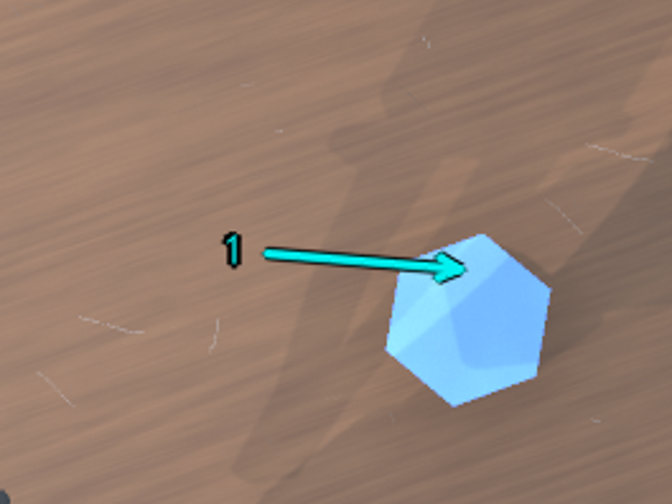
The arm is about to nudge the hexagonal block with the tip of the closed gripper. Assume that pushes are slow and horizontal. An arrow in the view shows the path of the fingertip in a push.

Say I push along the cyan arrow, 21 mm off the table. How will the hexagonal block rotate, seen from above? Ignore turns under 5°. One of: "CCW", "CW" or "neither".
CW
